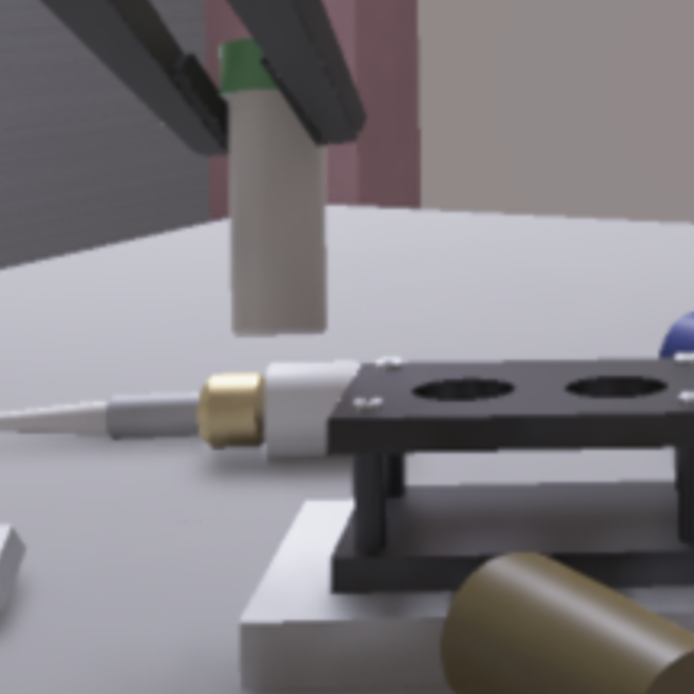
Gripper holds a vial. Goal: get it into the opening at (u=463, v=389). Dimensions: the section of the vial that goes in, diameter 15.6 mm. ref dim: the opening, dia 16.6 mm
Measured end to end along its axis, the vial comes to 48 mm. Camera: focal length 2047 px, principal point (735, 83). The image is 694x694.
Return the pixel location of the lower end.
(279, 335)

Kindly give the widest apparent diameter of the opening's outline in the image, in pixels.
105 px

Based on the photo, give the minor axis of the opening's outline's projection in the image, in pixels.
23 px

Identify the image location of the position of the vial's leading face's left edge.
(235, 337)

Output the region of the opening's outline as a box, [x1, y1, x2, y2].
[410, 378, 516, 401]

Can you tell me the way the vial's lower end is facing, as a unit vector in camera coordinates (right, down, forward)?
[0.04, 0.99, -0.13]

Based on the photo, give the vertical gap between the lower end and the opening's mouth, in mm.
6 mm

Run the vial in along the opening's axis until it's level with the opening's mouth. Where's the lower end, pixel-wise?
(280, 373)

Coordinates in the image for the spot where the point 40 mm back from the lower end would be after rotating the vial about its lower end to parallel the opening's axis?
(274, 92)

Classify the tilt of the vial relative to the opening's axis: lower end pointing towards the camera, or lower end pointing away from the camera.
towards

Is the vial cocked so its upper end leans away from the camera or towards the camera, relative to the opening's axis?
away

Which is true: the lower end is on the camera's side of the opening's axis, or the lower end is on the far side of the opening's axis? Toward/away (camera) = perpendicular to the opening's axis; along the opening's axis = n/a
far side

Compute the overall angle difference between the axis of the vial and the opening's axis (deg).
12°
